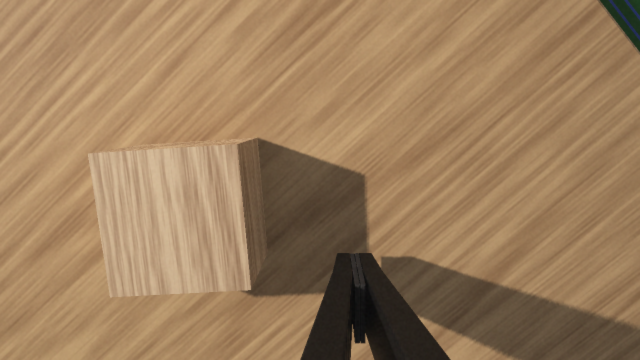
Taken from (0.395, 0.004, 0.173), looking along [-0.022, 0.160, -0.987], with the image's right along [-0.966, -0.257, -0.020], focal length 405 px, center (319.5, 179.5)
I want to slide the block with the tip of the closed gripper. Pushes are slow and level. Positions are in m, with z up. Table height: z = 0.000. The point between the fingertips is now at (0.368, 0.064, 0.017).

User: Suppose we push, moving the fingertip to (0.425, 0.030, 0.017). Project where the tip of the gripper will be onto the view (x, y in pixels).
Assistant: (237, 161)

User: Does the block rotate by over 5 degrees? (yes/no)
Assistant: yes
